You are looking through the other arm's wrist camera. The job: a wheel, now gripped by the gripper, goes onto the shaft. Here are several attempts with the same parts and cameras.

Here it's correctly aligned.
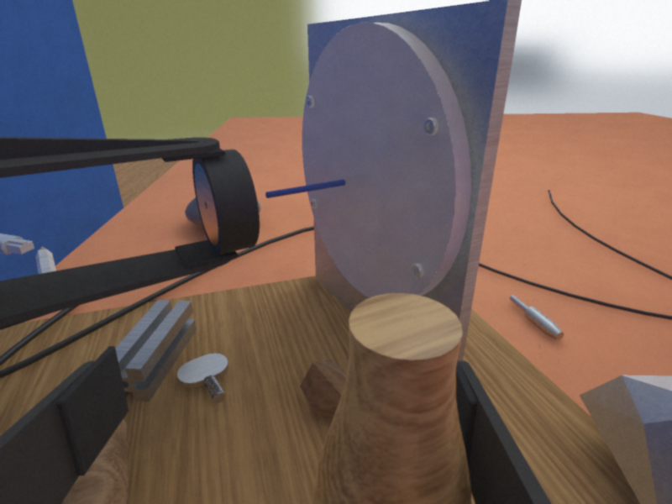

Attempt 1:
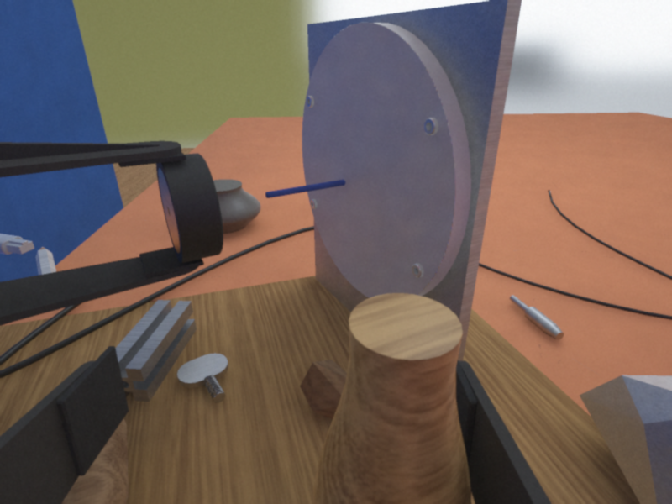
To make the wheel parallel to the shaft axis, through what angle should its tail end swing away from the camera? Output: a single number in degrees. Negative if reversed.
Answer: 0
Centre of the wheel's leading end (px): (208, 204)
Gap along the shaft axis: 27.4 mm

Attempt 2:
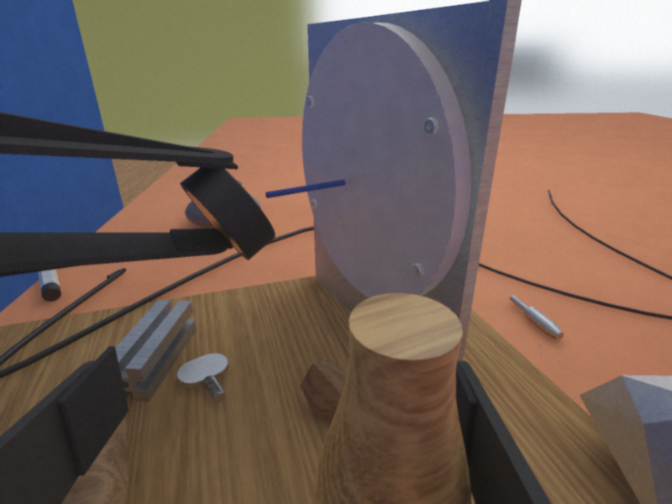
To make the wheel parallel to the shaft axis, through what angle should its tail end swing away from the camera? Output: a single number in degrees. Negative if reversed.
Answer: -5
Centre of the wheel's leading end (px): (243, 199)
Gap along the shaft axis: 11.0 mm

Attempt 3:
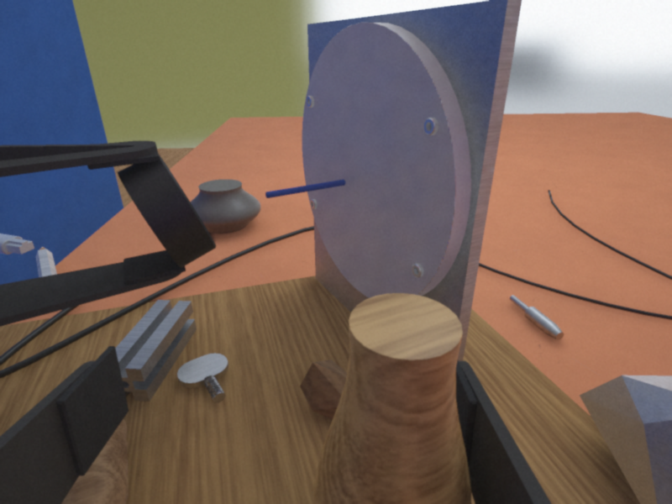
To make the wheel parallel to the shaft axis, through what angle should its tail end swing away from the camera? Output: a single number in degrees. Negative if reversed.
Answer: -7
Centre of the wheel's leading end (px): (188, 201)
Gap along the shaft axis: 36.4 mm

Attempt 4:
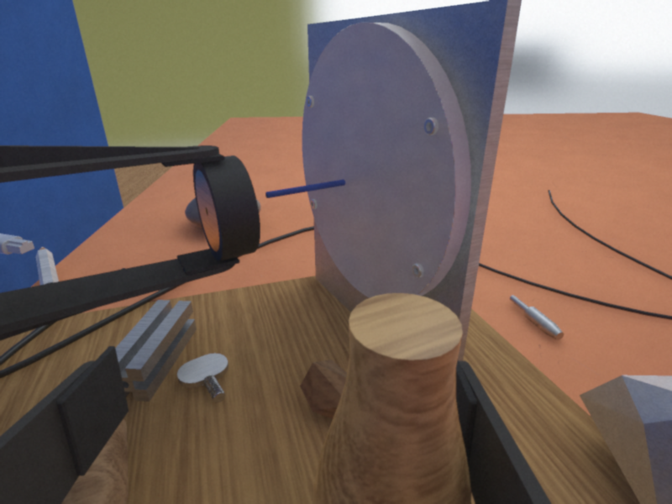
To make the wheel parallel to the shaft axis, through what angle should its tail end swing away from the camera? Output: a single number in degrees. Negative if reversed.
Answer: 0
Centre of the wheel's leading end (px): (243, 205)
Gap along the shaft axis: 11.6 mm

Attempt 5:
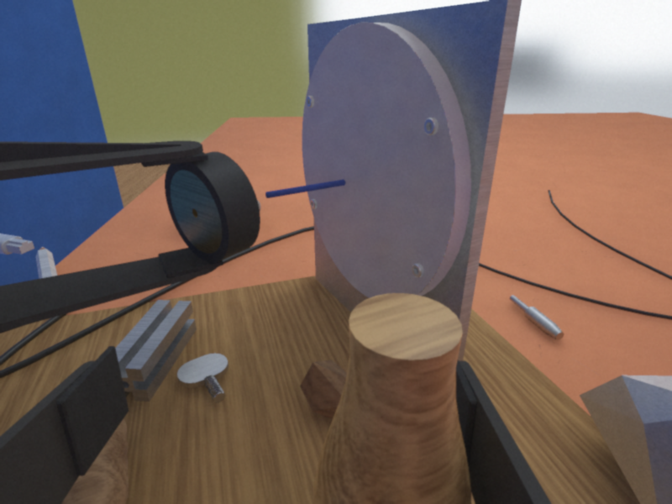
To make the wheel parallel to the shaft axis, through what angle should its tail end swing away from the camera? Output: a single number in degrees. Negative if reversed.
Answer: 19
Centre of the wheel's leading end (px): (227, 202)
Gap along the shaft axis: 19.1 mm
